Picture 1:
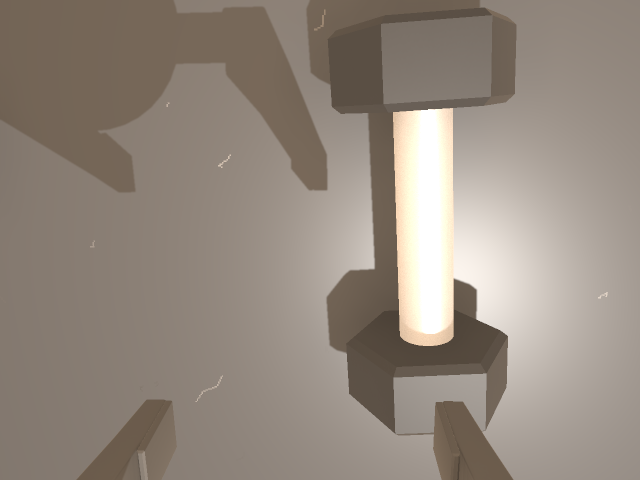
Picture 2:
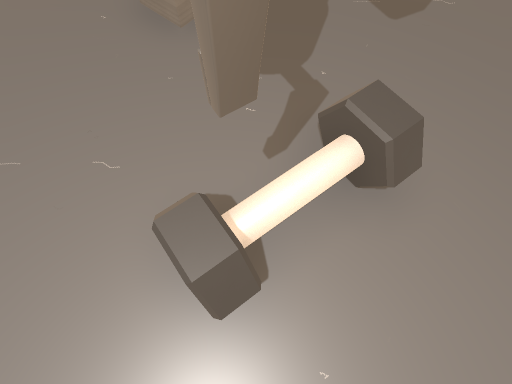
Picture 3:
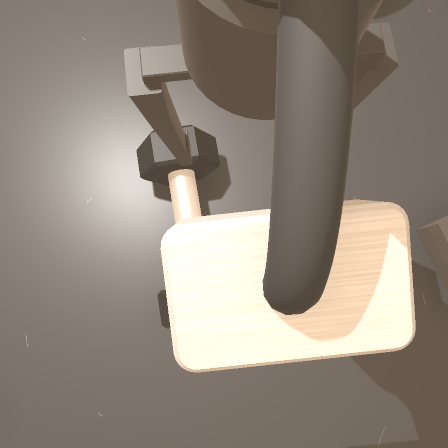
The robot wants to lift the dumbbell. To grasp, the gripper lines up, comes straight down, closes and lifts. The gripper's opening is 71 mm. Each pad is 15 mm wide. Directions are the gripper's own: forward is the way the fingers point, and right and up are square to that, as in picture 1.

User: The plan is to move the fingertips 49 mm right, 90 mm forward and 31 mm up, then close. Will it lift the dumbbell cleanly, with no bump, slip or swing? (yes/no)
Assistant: no
